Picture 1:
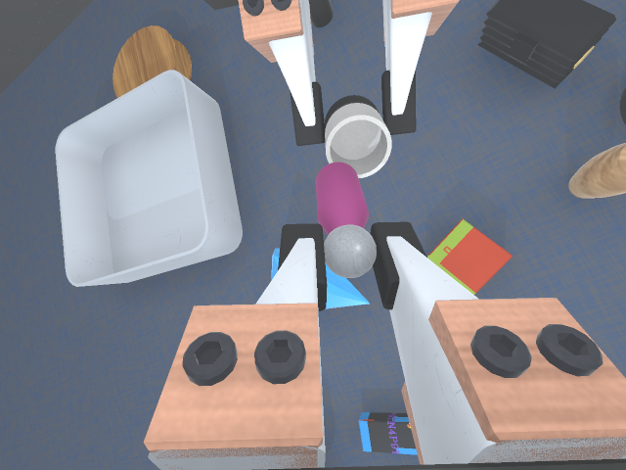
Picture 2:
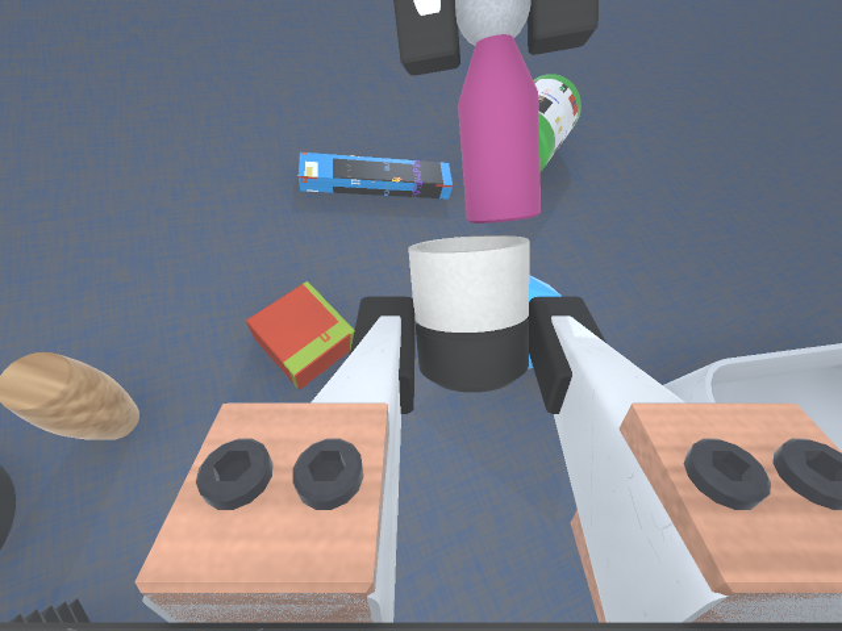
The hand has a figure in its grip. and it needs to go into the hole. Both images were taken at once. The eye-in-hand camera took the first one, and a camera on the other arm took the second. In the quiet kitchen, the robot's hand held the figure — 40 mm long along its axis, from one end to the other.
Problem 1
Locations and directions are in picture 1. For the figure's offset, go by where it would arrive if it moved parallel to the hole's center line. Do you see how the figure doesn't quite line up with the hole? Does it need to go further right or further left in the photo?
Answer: It needs to go further right.
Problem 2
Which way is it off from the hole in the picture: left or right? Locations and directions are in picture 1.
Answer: Left
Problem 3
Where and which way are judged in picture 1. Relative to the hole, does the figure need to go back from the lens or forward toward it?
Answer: Forward toward the lens, 8 mm.
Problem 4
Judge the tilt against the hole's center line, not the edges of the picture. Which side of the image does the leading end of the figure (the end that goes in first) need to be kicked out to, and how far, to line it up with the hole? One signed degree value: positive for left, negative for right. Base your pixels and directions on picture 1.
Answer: -2°
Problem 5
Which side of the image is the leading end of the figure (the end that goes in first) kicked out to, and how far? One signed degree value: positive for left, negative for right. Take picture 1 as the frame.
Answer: 2°
